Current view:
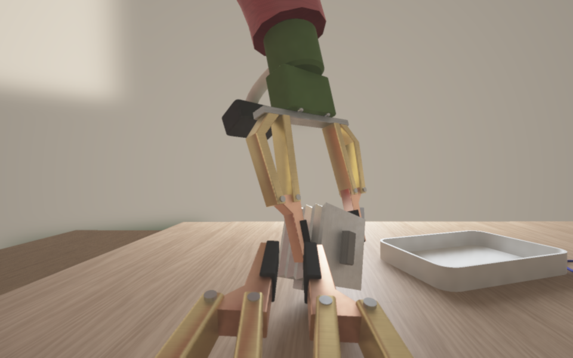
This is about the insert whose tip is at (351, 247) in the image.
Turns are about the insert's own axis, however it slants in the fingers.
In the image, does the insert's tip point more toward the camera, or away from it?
toward

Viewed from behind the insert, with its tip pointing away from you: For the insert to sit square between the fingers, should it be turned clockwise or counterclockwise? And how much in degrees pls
clockwise, 21.9°
